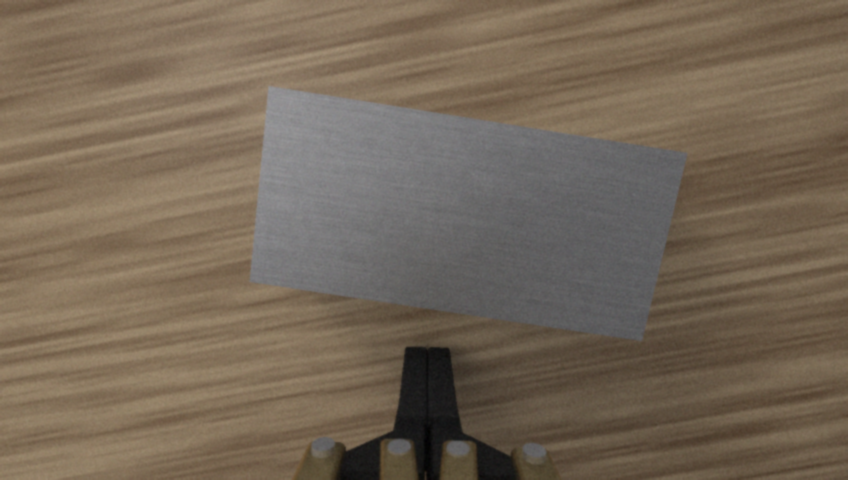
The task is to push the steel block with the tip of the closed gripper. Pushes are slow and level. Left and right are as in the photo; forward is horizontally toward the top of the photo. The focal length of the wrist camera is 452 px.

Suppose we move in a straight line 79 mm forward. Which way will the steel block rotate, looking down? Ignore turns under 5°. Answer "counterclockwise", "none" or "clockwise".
clockwise

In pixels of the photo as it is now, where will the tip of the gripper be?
[426, 123]

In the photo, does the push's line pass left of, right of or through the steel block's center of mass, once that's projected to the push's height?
Left of it
